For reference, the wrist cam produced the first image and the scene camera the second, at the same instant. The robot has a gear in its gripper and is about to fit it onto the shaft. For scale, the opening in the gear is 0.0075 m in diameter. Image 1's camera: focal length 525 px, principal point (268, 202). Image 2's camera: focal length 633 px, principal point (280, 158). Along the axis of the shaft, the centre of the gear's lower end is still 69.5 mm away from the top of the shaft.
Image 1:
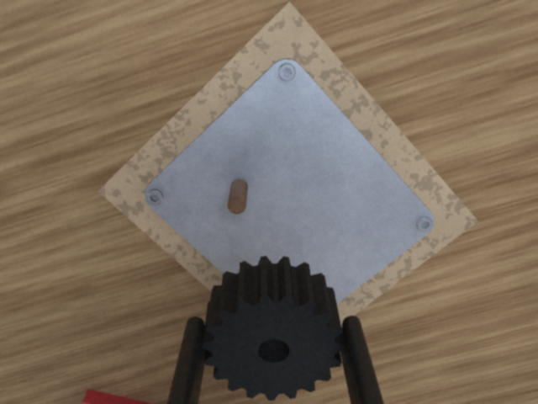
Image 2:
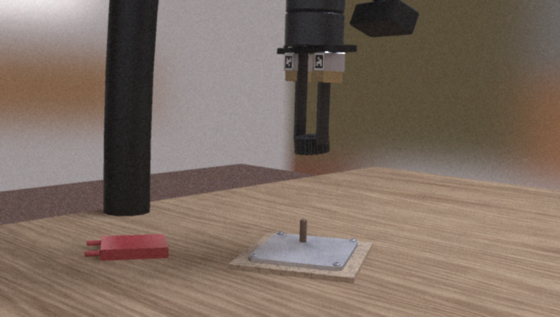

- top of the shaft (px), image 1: (236, 205)
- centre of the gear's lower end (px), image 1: (272, 308)
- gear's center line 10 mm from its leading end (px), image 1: (273, 335)
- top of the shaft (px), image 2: (303, 219)
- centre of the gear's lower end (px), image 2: (312, 151)
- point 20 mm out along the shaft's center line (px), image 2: (304, 199)
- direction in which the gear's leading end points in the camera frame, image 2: [0.07, 0.98, 0.20]
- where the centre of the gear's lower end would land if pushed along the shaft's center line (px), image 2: (309, 222)
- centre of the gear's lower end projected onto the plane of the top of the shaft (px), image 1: (270, 209)
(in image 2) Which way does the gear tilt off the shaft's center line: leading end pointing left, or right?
right
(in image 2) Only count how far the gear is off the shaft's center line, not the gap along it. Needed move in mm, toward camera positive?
-11.5 mm
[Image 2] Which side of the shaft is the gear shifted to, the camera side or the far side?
The camera side, 11.5 mm.
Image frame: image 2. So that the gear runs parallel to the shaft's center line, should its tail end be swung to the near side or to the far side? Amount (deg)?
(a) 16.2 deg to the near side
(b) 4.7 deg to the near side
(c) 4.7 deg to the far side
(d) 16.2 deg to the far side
c
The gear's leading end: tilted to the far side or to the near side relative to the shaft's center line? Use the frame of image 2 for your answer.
far side
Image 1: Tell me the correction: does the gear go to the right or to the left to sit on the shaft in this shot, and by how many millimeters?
To the left, 13.0 millimeters
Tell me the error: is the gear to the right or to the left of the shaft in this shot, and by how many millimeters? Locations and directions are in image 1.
To the right, 13.0 millimeters
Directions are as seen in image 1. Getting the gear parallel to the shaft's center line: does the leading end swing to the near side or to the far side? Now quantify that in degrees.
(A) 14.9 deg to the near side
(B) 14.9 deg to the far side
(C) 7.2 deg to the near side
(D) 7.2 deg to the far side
D
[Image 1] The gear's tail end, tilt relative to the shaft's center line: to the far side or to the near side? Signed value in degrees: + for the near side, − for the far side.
-7.2
